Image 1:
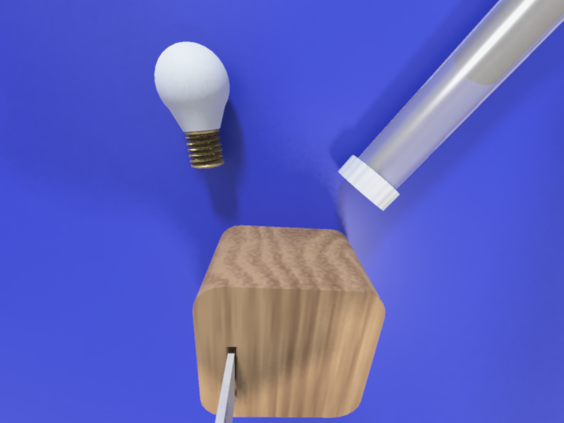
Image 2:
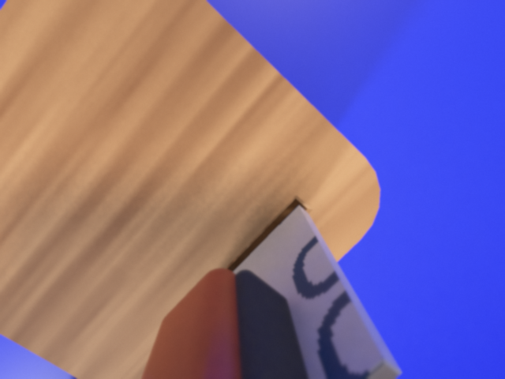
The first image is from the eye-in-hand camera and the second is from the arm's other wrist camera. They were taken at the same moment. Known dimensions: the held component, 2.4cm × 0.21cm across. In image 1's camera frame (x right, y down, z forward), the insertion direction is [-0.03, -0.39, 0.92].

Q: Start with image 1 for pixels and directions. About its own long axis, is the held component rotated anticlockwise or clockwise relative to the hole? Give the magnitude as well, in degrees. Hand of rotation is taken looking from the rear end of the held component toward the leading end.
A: 0°
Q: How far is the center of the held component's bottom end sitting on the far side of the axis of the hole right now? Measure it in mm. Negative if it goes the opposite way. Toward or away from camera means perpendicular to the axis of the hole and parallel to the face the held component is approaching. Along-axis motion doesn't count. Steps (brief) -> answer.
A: Image 1: leading end at (231, 378), hole at (232, 373)
Image 2: leading end at (250, 262), hole at (249, 258)
Let g be the gap along the axis, d the offset away from image 1's camera, and s the offset to the right in image 1
s ≈ 0.1 mm
In image 1 it looks 1.3 mm out along the axis: 0.82 g + 0.58 d = 1.3
In image 2 it looks 0.0 mm across the axis (right is positive): 0.83 d - 0.55 s = 0.0
Solving: g = 1.5 mm, d = 0.1 mm
Final answer: 0.1
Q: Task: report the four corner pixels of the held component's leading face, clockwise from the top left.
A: (227, 352), (234, 353), (235, 400), (229, 400)
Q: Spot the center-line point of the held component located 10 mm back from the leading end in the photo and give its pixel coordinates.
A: (226, 410)
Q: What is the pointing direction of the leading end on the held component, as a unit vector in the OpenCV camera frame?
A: [-0.03, -0.39, 0.92]
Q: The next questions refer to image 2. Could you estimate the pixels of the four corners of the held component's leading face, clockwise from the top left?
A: (298, 204), (308, 212), (206, 315), (196, 308)
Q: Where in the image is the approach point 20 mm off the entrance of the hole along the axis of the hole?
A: (262, 344)
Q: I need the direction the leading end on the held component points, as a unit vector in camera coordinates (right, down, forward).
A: [-0.08, -0.31, 0.95]
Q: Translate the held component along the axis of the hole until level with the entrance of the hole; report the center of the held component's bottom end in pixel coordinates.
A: (249, 257)
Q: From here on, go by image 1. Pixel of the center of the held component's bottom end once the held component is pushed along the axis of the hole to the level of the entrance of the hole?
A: (232, 373)
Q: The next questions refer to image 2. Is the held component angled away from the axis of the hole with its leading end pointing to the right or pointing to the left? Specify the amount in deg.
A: 0°
